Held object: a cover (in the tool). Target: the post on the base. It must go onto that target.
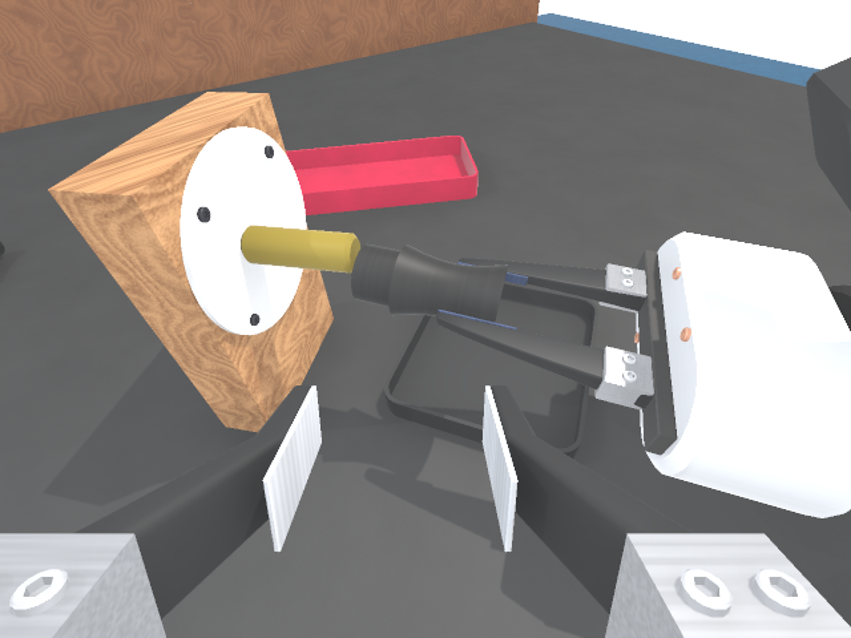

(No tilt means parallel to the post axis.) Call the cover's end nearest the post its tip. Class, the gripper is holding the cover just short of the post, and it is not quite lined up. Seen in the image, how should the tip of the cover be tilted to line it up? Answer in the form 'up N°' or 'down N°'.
down 6°
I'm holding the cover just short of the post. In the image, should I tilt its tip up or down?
Down
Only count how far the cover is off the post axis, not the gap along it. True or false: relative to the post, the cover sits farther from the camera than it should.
True
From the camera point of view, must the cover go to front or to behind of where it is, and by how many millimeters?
To front, 6.3 mm
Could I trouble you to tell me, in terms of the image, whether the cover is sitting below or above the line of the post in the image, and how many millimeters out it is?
Below, 8.0 mm
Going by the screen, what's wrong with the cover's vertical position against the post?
It's low
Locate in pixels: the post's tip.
(355, 253)
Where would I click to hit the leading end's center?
(362, 272)
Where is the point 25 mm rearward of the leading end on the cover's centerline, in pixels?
(413, 283)
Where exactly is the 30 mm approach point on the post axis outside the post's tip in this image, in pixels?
(421, 259)
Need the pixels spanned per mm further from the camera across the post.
0.8
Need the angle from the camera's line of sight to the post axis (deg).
70
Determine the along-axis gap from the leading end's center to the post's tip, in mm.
1.5
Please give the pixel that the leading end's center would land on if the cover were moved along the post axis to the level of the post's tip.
(358, 271)
